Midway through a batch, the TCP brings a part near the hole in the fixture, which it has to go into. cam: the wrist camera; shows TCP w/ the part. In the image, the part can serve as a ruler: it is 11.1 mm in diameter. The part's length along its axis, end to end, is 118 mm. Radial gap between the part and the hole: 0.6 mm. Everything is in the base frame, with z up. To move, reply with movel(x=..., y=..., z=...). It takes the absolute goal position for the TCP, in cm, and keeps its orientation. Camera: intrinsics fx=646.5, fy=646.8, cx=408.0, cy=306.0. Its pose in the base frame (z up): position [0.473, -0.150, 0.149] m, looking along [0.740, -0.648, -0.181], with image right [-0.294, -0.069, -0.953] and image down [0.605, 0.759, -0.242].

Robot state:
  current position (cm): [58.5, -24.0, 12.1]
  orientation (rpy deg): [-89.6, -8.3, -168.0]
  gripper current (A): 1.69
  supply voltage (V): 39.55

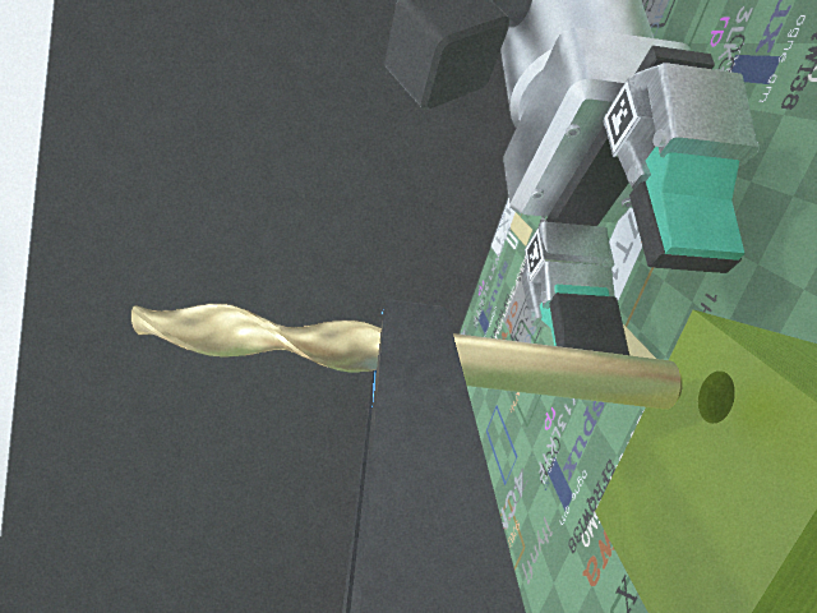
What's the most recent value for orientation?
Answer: [-89.6, -8.3, -168.0]
